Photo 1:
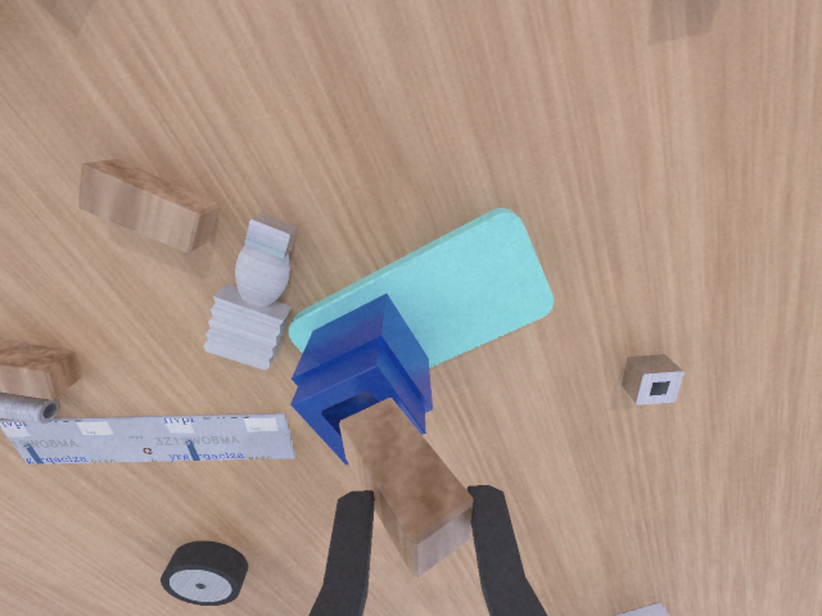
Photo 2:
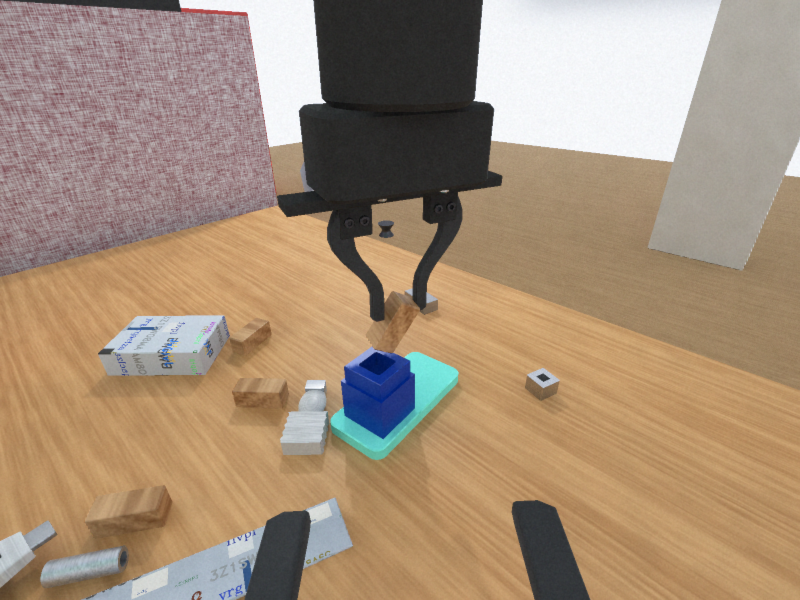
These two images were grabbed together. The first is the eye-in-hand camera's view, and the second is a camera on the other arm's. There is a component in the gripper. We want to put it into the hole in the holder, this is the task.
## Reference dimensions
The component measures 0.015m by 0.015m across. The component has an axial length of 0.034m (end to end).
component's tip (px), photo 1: [367, 426]
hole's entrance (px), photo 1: [359, 420]
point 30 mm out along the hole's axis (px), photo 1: [343, 519]
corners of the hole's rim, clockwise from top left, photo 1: [319, 411], [369, 389], [399, 428], [351, 448]
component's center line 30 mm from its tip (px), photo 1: [432, 522]
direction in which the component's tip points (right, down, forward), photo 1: [-0.54, -0.44, 0.72]
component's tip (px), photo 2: [378, 345]
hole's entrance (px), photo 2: [377, 363]
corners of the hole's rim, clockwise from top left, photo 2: [357, 364], [375, 351], [397, 361], [379, 375]
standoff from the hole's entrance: 8 mm
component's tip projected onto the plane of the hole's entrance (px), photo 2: [379, 356]
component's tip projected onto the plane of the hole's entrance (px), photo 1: [370, 404]
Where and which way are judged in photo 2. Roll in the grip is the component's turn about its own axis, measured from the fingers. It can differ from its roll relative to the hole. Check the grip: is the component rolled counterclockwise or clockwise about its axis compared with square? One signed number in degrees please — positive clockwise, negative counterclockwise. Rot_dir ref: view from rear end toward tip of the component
2
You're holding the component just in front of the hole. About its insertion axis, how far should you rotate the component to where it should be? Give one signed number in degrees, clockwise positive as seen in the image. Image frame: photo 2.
-26°
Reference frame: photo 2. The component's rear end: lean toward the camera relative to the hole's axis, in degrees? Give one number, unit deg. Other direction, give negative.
-8
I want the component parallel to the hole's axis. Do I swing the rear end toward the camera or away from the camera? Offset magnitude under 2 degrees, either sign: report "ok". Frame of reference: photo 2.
toward
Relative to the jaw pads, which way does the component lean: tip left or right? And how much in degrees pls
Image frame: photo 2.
left, 32 degrees
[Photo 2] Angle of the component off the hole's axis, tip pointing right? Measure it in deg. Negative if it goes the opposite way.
-31
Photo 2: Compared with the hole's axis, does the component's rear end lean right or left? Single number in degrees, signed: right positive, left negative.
31
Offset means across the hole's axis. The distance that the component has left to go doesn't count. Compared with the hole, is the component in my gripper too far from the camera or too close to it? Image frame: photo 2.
It's too far from the camera.
